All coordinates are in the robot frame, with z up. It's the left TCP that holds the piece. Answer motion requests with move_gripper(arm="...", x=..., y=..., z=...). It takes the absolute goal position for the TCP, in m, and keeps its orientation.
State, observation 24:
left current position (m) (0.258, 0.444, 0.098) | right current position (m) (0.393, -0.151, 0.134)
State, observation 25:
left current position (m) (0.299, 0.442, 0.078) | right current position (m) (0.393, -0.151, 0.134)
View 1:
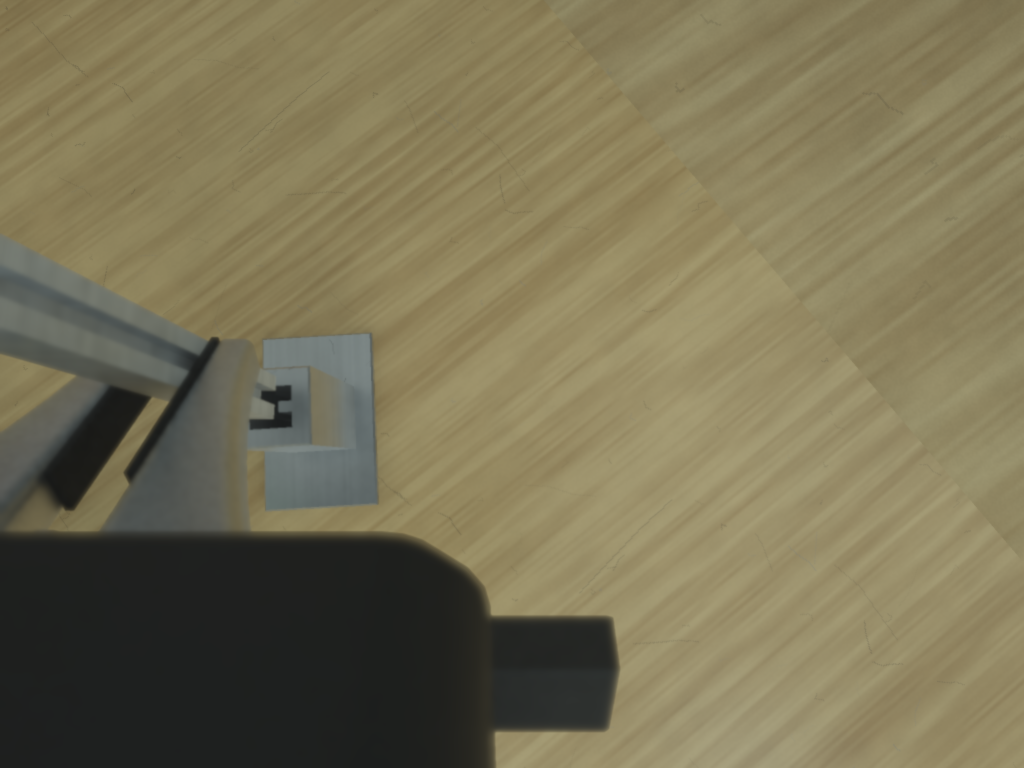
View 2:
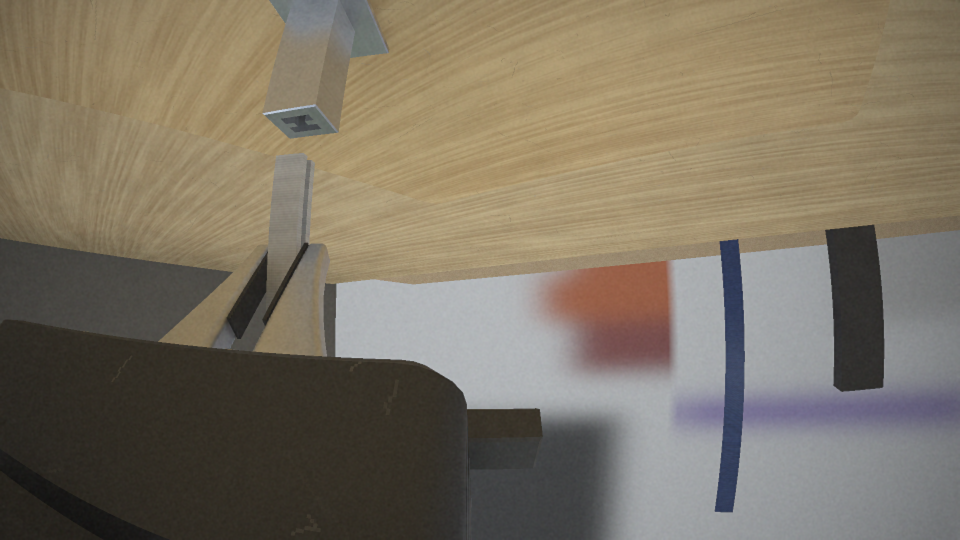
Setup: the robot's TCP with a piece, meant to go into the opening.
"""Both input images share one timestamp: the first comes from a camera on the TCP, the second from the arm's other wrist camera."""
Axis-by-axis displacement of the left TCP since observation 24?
(0.041, -0.002, -0.020)

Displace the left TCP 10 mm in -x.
move_gripper(arm="left", x=0.289, y=0.442, z=0.078)
